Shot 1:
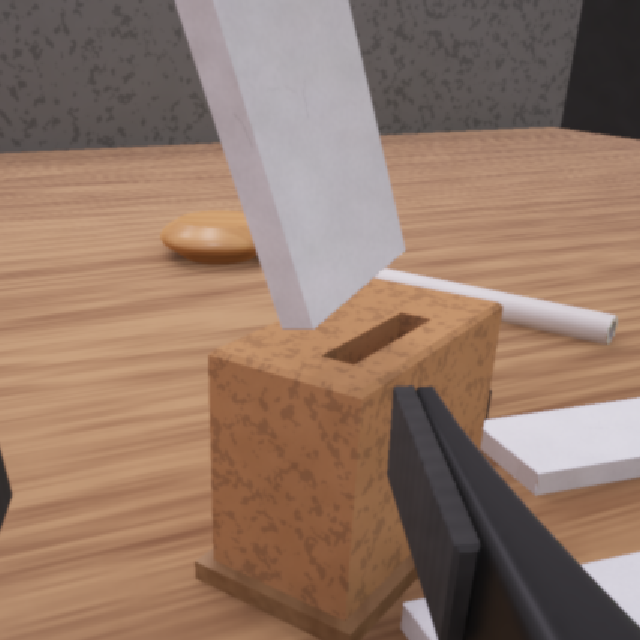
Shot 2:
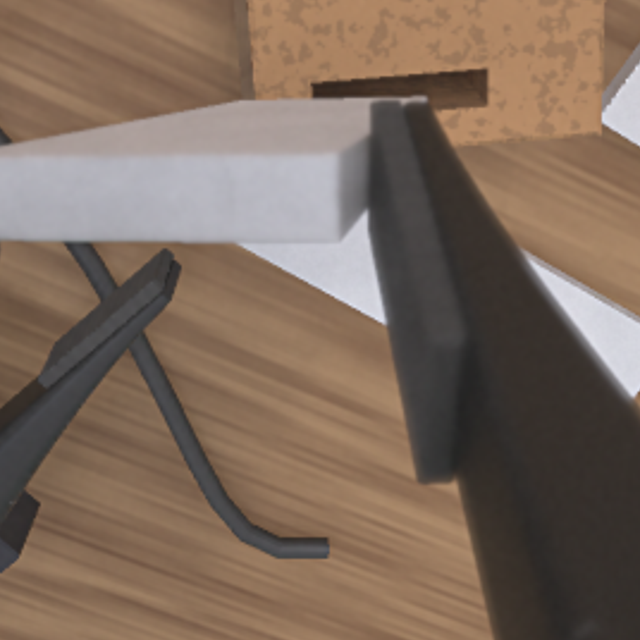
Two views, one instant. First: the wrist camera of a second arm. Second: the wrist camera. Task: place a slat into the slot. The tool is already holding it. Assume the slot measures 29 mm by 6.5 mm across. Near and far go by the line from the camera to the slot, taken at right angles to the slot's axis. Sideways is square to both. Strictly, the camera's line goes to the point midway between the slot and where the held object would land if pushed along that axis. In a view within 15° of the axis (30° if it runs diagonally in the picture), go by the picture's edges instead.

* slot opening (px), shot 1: [379, 336]
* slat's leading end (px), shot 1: [347, 288]
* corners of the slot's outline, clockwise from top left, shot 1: [320, 356], [401, 312], [431, 319], [354, 364]
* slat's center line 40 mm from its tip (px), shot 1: [272, 17]
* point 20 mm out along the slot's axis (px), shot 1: [389, 222]
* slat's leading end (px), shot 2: [333, 118]
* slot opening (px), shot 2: [400, 94]
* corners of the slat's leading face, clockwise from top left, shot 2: [242, 100], [426, 96], [426, 136], [243, 138]
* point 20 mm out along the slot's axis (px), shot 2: [420, 129]
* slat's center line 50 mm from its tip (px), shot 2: [270, 144]
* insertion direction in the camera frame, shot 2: [-0.04, -0.34, 0.94]
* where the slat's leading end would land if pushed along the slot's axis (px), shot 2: [327, 98]
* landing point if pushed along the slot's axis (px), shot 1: [343, 355]
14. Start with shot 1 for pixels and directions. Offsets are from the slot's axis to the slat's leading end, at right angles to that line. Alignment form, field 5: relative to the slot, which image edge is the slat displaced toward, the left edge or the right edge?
Left edge
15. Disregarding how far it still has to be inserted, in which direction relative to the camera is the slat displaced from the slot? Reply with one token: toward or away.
toward
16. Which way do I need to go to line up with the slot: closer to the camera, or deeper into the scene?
Deeper into the scene.
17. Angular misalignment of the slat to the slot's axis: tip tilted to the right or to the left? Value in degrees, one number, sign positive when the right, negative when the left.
17.8
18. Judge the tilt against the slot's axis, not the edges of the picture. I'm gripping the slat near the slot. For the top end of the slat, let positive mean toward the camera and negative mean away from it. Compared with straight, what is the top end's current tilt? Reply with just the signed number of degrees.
4.6
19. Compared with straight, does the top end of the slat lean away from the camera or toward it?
toward
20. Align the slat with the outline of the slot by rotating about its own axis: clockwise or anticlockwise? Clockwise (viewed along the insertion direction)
anticlockwise
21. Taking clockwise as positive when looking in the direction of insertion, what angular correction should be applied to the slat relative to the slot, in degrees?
-1.8°
